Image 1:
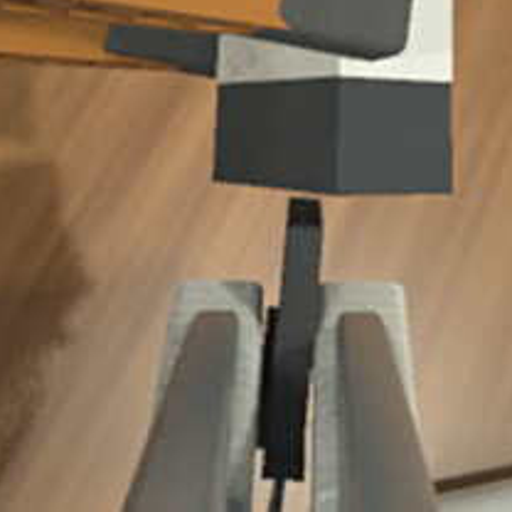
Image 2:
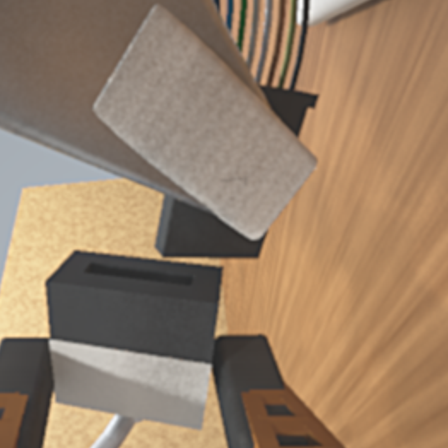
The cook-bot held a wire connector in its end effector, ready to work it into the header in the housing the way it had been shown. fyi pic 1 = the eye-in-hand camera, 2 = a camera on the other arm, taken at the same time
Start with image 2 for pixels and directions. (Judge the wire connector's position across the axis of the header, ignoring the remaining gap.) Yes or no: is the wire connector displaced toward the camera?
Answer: No
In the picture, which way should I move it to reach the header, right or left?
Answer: left
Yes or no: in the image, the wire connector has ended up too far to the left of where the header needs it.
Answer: No
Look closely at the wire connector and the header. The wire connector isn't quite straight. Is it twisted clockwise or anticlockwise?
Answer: anticlockwise
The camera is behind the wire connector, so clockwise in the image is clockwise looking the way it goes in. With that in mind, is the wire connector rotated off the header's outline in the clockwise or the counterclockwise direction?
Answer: It's rotated off in the counterclockwise direction.
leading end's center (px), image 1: (305,210)
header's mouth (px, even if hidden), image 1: (324,187)
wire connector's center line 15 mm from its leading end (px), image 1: (293,336)
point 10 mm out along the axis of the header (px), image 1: (321,280)
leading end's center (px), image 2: (207,253)
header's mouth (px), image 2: (138,273)
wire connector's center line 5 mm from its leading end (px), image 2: (214,227)
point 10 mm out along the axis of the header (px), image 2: (140,218)
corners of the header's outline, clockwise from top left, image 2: (90,262), (194,274), (191,285), (82,272)
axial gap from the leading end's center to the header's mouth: 3 mm
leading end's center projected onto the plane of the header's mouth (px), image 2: (205,271)
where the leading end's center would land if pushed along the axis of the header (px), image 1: (306,182)
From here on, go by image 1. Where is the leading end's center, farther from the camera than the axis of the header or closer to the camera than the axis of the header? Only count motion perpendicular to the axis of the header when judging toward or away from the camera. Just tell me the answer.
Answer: farther
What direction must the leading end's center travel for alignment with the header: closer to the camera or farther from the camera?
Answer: closer
